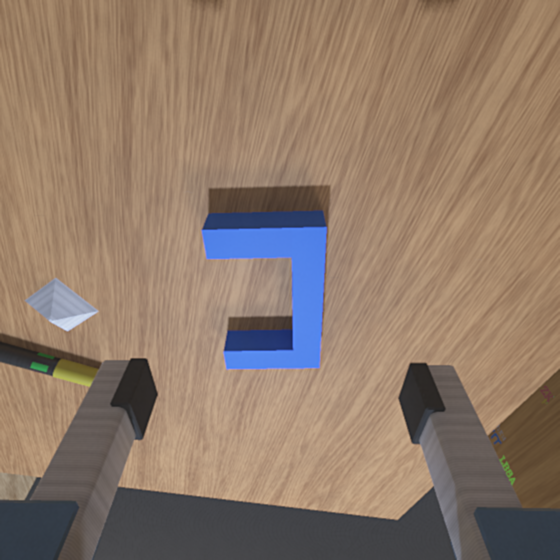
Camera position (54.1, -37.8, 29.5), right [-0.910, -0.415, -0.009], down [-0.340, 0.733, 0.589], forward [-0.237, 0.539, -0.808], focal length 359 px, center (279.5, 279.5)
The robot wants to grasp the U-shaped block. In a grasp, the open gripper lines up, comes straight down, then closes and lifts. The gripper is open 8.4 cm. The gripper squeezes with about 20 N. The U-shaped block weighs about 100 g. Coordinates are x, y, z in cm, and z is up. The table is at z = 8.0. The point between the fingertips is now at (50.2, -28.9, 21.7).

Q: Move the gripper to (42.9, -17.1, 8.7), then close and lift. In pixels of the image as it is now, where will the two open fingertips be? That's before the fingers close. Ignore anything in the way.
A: (252, 358) and (350, 360)

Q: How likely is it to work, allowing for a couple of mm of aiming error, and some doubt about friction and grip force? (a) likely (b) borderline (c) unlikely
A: c

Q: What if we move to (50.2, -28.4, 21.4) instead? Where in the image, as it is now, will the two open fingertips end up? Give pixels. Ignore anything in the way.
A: (152, 379) and (392, 382)

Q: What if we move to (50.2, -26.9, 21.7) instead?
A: (141, 408) and (370, 412)

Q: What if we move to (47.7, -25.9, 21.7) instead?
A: (197, 438) and (408, 441)
